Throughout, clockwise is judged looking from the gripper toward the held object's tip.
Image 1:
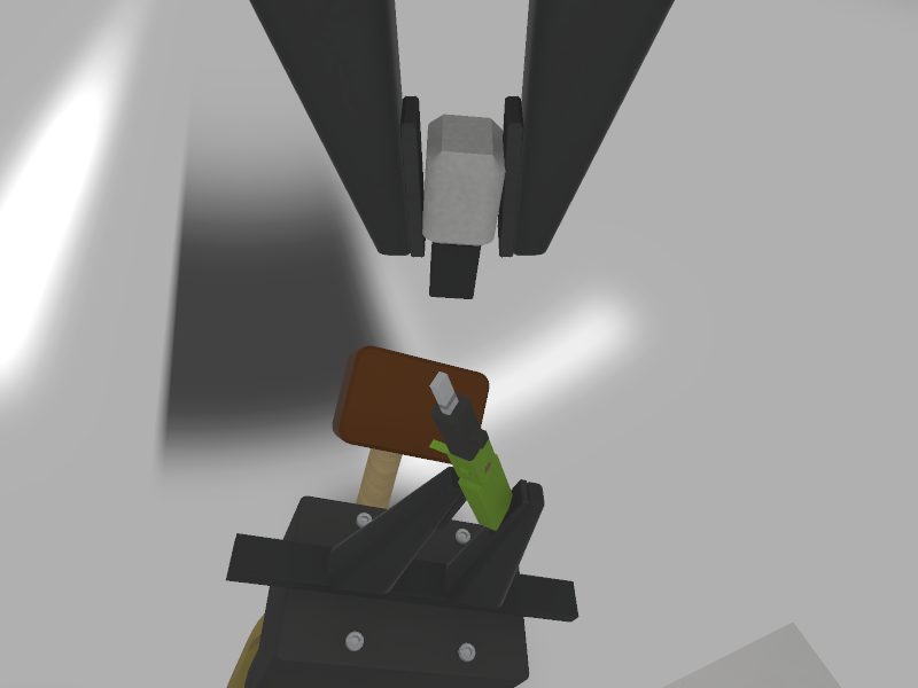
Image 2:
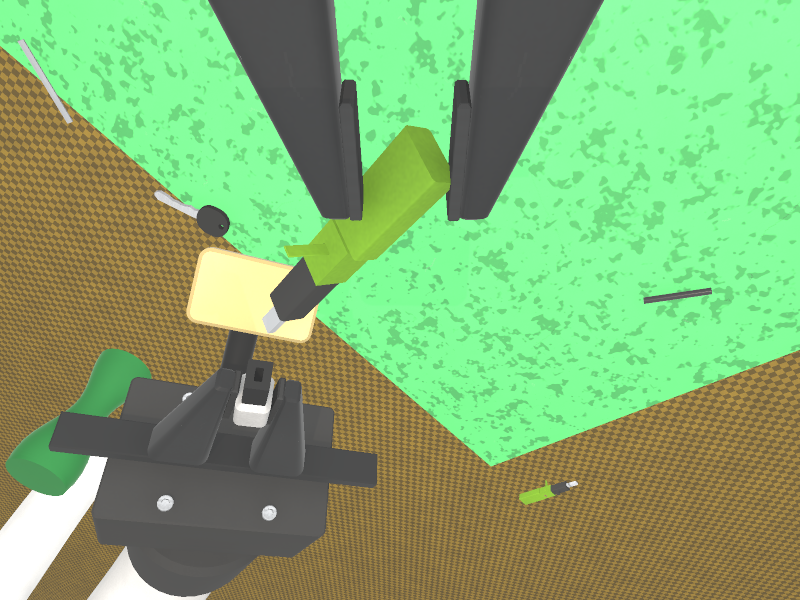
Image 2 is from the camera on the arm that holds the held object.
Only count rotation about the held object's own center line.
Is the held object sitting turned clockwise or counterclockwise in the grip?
counterclockwise
